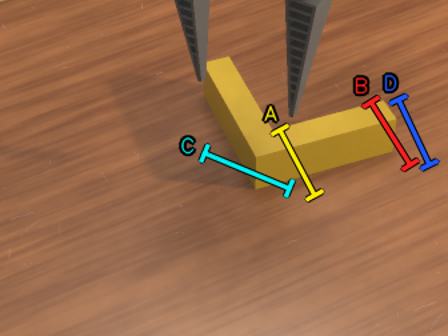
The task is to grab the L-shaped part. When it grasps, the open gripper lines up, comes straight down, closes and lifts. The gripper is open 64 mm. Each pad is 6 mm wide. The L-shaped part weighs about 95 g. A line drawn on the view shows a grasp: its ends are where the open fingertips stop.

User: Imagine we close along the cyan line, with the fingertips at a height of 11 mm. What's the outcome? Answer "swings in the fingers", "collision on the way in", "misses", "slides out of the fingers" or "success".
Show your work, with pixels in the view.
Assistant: Open fingertips: (204, 153) and (289, 188)
Way in: clear.
The fingers overlap it by 19 mm from their tips.
They meet a corner or a slope.
That's too steep for friction to hold.
Answer: slides out of the fingers
